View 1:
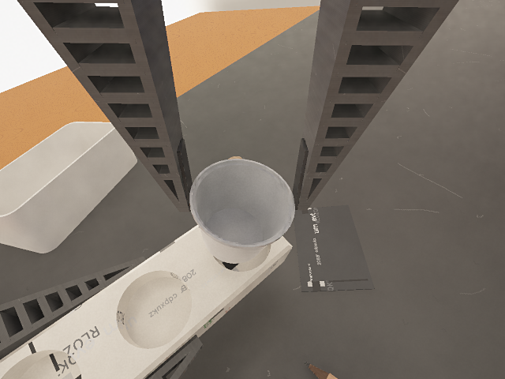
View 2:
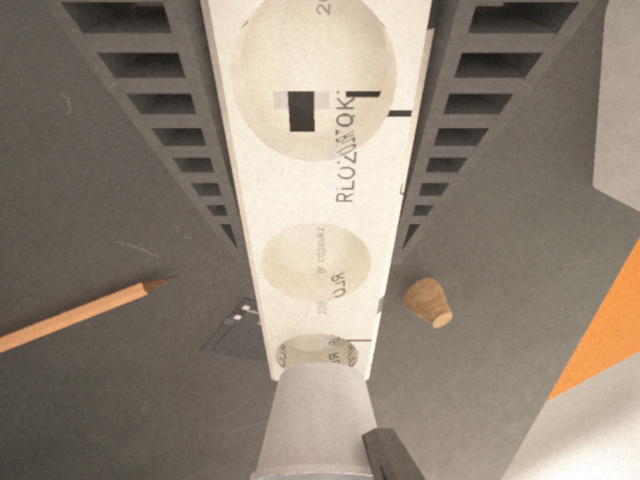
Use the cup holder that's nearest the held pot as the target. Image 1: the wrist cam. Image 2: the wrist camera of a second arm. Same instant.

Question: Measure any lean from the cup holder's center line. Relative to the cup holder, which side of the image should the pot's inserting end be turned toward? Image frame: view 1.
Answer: Right

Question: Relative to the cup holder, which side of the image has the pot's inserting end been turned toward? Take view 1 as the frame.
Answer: Left

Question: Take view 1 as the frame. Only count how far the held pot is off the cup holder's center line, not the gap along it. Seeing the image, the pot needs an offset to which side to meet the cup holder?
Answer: The right

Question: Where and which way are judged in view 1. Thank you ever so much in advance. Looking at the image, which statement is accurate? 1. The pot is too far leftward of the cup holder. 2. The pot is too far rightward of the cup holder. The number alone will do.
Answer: 1

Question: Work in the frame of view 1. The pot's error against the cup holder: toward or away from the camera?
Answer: Toward

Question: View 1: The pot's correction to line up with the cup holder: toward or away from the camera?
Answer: Away

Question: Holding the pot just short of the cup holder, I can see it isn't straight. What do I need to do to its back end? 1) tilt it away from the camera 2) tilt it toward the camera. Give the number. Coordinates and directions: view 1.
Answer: 2

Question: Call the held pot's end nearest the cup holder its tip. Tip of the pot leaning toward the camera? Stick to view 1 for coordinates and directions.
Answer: Yes
